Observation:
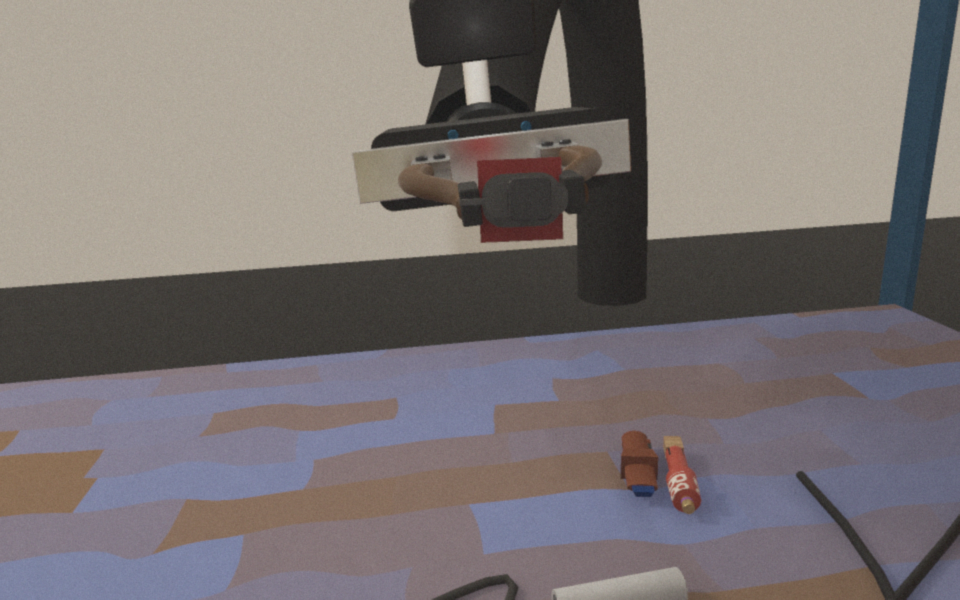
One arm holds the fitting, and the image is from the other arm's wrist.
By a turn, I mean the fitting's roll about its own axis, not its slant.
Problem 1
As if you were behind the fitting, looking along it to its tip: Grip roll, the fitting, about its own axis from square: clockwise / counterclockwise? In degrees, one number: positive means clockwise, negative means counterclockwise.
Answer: -4
